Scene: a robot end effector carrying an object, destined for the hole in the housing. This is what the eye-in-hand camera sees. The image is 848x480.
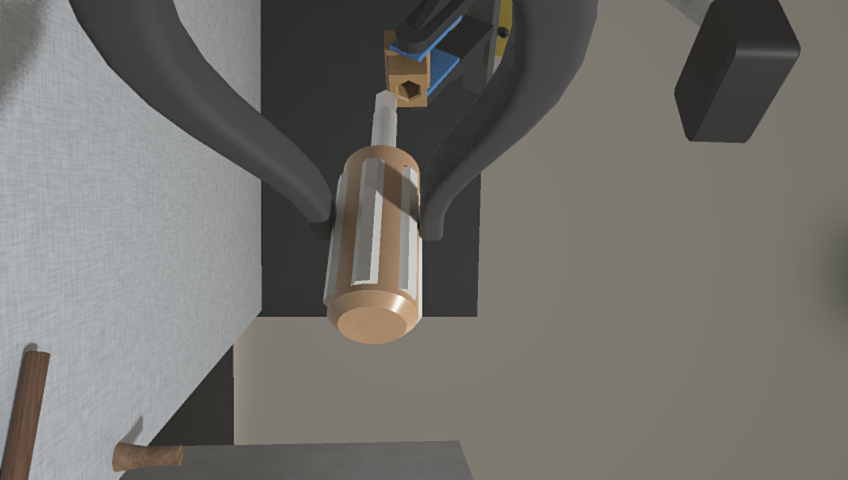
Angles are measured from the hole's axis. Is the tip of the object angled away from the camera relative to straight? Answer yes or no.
yes
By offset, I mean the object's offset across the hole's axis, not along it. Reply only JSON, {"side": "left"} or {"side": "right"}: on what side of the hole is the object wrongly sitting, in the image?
{"side": "left"}
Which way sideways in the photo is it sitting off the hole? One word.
left
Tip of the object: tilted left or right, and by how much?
Right by 2°
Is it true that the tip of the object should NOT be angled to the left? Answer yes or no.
no
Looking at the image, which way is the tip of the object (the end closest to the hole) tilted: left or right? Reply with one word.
right
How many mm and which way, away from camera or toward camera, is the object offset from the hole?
1 mm away from the camera.
